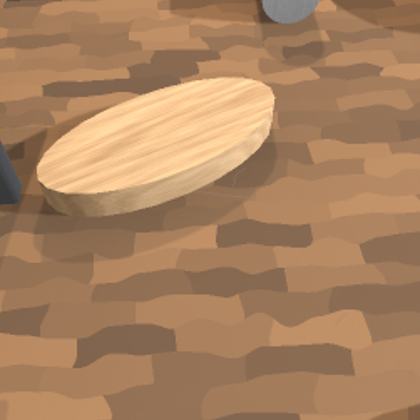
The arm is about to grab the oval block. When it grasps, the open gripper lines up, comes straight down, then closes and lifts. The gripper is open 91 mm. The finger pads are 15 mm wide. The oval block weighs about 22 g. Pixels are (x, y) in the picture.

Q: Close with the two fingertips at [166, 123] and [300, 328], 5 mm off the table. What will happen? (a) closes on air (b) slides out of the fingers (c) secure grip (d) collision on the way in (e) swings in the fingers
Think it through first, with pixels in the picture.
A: Way in: a finger hits the oval block at [184, 101].
Answer: d
